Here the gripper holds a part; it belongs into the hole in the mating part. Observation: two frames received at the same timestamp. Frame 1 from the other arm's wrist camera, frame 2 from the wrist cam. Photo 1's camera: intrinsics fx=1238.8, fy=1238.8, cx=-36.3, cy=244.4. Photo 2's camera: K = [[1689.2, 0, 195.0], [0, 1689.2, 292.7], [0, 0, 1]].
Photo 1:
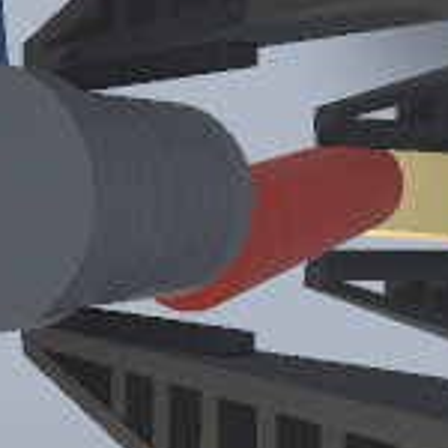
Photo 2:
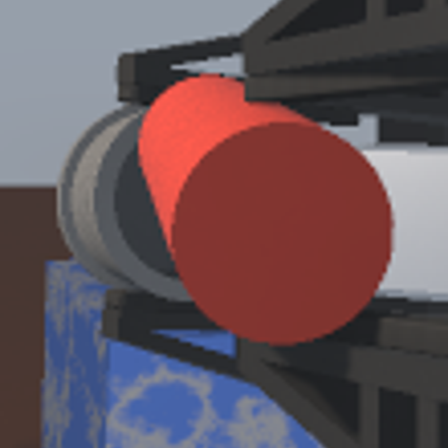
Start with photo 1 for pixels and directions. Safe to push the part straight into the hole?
Not yet. Swing the part's rear end 7° toward the bottom of the picture and 5° toward the viewer, pivoting on its tip. Shift the part 5.9 mm toward the top of the picture. Then guide it straight in.
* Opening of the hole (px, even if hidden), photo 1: x=164, y=199
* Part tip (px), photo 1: x=184, y=248
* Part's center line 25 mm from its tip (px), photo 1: x=260, y=220
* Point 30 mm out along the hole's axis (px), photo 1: x=275, y=199
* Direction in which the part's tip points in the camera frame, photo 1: [-0.56, 0.15, -0.82]
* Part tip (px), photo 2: x=210, y=147
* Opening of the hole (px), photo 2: x=195, y=200
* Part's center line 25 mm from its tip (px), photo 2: x=229, y=170
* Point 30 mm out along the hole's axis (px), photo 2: x=245, y=200
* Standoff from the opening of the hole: 3.8 mm
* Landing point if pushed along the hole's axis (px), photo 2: x=204, y=148
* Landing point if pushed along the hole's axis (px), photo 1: x=168, y=249
